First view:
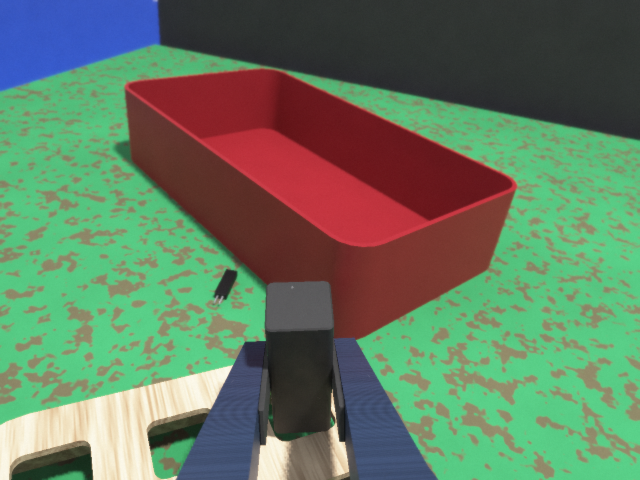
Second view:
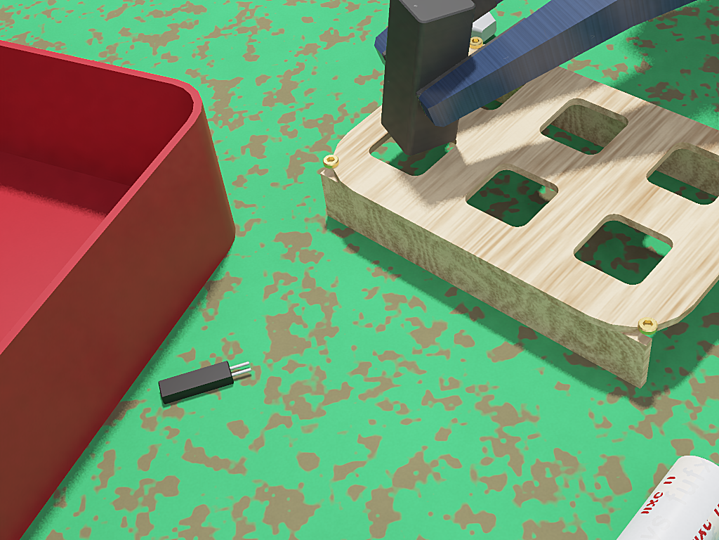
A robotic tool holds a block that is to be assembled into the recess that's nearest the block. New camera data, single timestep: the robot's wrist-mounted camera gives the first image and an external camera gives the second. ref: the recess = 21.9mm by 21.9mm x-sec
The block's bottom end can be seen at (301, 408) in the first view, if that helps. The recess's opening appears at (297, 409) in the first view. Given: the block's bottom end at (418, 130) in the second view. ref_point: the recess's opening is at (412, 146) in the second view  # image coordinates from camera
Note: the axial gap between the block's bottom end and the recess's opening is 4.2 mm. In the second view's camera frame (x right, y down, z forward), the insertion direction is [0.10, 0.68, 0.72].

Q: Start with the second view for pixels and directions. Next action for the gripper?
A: Swing the block's top 8 degrees left and 3 degrees away from the camera, pivoting on its tip. Turn it 20 degrees counterclockwise, as seen from its top. Shift the block 2 mm left and 2 mm toward the camera. Then slide it straight in.
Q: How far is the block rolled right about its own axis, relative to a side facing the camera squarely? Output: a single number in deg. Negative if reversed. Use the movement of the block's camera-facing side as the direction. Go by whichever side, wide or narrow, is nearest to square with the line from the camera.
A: 34
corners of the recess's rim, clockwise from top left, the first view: (257, 393), (314, 378), (339, 425), (278, 444)
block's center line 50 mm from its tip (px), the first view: (298, 305)
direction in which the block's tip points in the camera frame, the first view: [-0.01, 0.77, 0.63]
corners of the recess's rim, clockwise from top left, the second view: (364, 152), (408, 115), (461, 140), (417, 179)
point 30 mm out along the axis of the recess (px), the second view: (405, 69)
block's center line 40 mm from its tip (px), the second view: (429, 27)
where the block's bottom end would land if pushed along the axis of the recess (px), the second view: (419, 141)
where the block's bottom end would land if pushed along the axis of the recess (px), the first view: (300, 416)
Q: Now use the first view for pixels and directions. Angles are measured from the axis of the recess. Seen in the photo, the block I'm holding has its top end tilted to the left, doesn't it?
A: Yes
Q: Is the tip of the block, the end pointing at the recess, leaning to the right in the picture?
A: Yes
